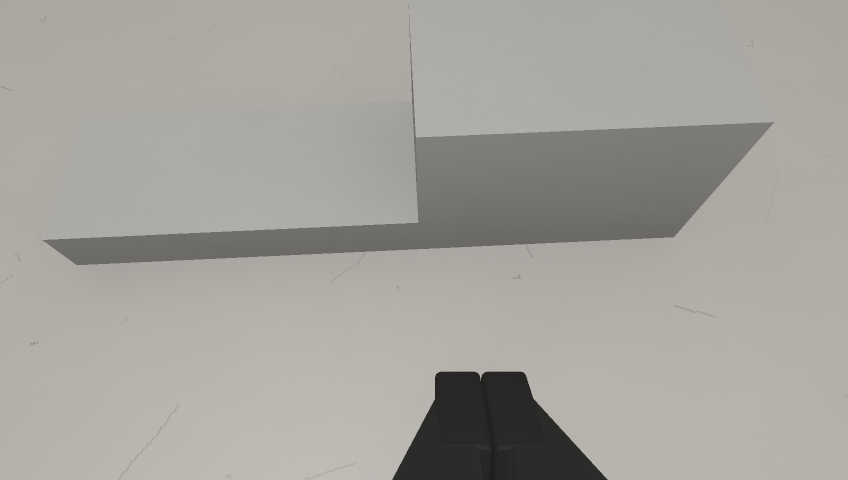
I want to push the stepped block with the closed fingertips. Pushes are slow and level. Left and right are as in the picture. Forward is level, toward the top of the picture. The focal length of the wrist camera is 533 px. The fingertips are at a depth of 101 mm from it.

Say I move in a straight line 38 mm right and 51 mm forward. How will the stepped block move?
It slides, and turns counterclockwise by about 15° (seen from above).

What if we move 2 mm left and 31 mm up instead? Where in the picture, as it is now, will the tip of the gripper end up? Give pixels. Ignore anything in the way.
[488, 345]

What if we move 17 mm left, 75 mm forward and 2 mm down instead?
[399, 96]

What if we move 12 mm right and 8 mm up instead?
[553, 380]
